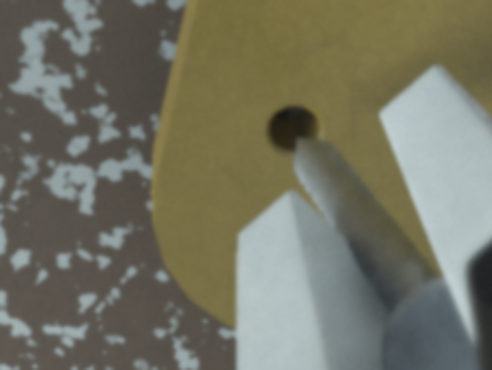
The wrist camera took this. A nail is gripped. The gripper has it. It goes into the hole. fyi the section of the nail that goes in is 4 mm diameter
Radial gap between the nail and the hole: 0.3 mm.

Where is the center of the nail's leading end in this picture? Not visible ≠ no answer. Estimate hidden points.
[301, 140]

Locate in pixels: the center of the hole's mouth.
[294, 130]

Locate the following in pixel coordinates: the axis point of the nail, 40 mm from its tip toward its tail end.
[454, 348]

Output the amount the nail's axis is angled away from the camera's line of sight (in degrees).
22°

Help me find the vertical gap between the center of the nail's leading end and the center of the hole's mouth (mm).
3.8 mm

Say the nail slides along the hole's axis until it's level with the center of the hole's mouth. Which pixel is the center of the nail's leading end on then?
[295, 120]

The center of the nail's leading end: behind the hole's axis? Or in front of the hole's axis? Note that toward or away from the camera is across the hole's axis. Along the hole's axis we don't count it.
in front

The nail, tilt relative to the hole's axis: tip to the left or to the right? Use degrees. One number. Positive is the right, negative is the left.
-8

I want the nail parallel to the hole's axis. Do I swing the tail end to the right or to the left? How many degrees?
left, 8°

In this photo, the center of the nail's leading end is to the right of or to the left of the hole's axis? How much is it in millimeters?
right, 0.3 mm

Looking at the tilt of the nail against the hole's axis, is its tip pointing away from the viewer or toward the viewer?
away

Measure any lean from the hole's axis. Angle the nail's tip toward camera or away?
toward
